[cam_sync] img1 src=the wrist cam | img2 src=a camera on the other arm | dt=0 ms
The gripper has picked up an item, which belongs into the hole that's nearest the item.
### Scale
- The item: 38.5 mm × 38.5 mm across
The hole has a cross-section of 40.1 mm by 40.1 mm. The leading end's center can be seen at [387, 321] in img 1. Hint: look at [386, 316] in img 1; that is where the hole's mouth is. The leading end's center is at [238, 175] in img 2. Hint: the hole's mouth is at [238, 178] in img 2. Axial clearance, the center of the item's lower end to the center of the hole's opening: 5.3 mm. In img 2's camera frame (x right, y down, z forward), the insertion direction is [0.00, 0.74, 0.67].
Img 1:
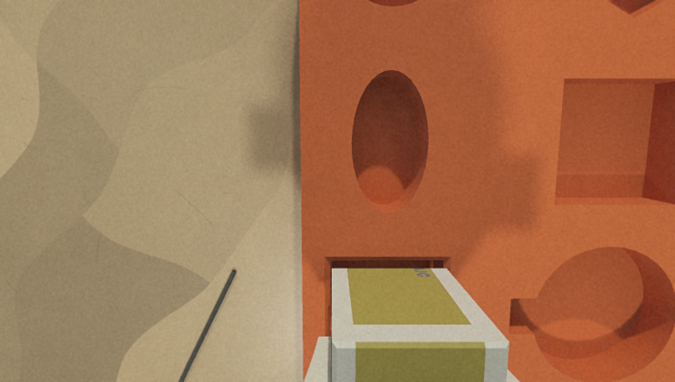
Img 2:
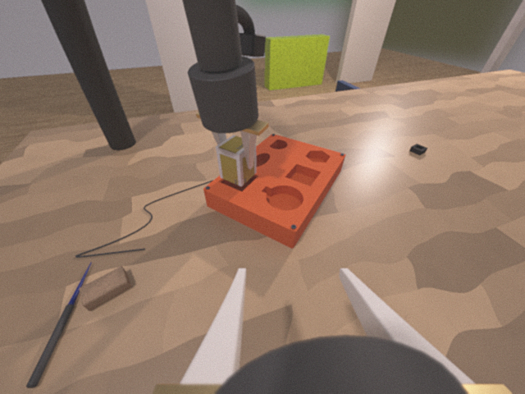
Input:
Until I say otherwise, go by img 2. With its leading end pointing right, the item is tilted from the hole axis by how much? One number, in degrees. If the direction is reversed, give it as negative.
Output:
0
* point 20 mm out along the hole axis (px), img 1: [394, 343]
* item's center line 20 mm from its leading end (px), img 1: [396, 350]
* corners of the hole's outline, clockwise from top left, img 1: [330, 262], [445, 262], [440, 368], [330, 368]
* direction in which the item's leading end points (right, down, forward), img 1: [0.00, -0.15, 0.99]
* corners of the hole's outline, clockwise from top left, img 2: [219, 181], [236, 168], [257, 176], [241, 190]
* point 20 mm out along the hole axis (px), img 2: [237, 167]
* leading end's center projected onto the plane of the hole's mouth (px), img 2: [238, 178]
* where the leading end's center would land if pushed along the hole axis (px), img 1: [385, 315]
